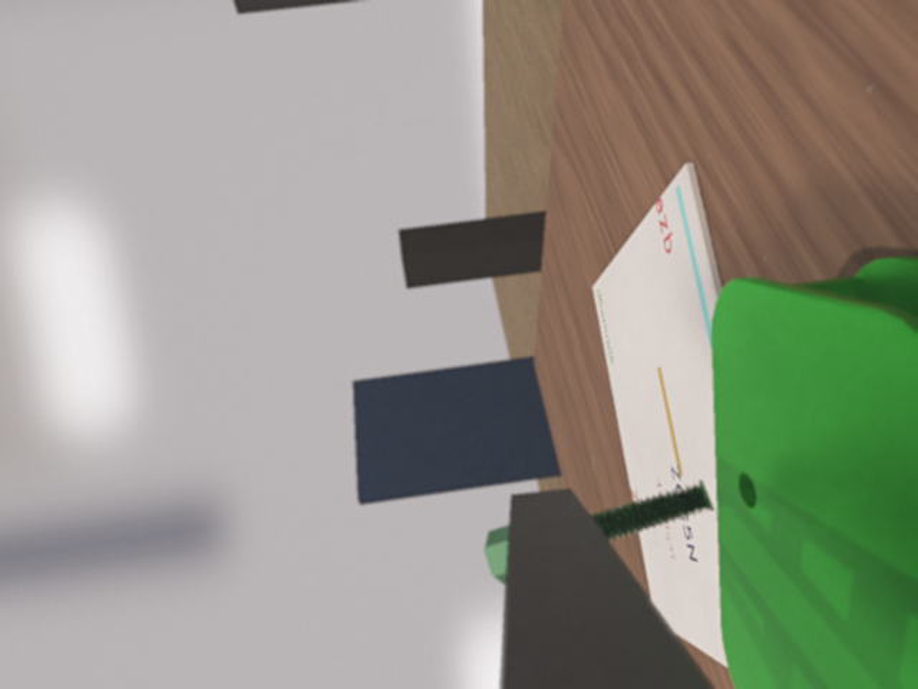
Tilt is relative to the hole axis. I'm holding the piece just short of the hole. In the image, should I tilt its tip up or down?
Down
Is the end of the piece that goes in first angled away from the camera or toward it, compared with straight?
toward
